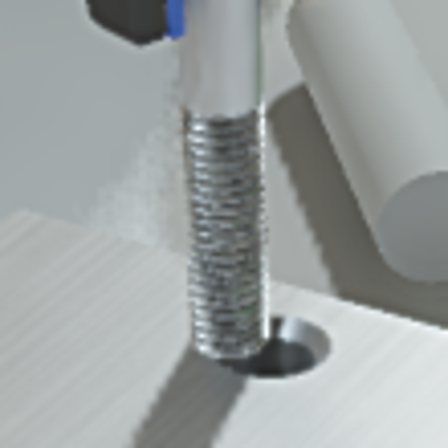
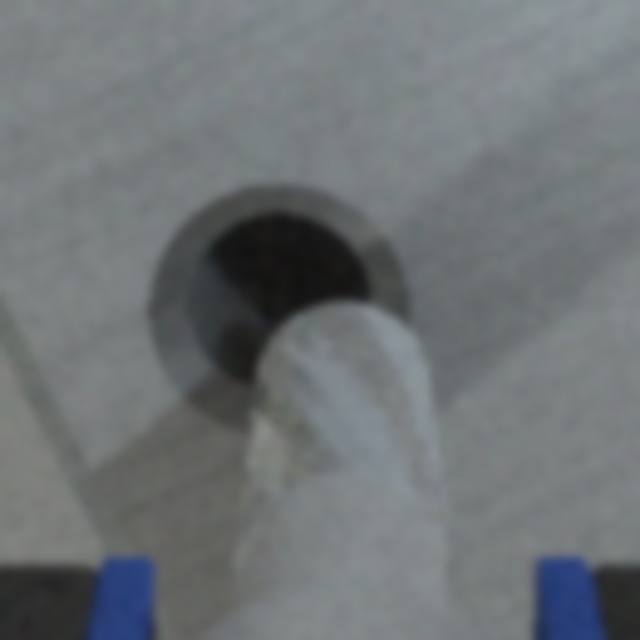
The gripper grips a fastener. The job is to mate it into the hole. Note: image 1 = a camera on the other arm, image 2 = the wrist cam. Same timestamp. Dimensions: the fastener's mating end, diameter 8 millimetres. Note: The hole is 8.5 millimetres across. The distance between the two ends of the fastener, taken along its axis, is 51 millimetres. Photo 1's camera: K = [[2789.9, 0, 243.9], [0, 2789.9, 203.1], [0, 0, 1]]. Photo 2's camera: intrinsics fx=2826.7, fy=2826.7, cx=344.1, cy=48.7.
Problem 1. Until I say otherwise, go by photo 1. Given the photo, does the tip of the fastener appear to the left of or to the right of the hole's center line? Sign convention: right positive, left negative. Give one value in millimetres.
-4.2

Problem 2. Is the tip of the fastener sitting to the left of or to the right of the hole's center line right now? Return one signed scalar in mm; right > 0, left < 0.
-4.2

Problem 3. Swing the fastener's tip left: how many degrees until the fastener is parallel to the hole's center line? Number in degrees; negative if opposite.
0

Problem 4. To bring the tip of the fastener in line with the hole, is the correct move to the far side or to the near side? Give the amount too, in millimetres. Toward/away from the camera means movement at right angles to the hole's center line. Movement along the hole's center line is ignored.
near side, 1.3 mm

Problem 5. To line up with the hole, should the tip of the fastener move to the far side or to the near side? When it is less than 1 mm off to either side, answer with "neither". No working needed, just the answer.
near side

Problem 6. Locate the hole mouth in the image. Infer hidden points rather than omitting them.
[272, 346]

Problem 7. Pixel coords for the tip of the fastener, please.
[229, 339]

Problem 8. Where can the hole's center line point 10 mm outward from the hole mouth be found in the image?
[270, 258]

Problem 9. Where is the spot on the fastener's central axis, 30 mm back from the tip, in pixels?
[220, 67]

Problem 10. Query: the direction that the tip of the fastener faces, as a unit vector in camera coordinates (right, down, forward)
[0.02, 0.87, 0.49]

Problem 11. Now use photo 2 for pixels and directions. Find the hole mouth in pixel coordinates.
[279, 311]

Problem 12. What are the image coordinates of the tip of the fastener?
[343, 383]

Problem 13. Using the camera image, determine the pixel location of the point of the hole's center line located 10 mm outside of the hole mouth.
[273, 369]

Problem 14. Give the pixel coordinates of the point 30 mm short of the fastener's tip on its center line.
[344, 610]

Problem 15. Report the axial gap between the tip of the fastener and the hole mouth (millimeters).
0.2 mm

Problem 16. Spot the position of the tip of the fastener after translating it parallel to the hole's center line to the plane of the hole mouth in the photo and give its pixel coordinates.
[343, 383]

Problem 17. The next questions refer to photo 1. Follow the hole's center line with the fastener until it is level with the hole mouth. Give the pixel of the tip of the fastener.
[229, 341]
